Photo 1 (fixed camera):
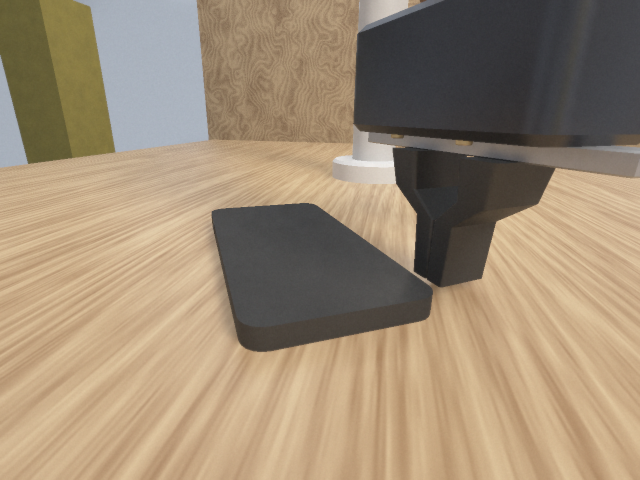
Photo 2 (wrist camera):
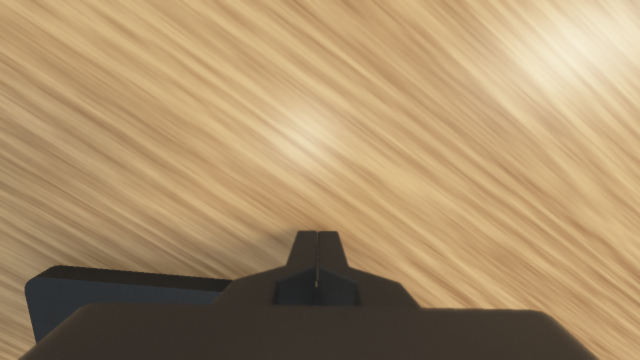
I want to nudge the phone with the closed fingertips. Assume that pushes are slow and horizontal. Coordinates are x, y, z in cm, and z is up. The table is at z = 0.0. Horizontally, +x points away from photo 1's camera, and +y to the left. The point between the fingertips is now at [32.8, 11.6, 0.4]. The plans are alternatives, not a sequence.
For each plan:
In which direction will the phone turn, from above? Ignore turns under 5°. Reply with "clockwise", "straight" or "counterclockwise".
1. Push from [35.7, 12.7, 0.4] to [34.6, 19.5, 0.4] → clockwise
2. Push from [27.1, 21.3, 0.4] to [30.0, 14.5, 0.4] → counterclockwise
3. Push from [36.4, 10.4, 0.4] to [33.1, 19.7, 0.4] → clockwise
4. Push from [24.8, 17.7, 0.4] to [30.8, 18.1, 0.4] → straight
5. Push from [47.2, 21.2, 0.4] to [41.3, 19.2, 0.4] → straight
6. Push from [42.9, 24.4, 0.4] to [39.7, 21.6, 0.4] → straight
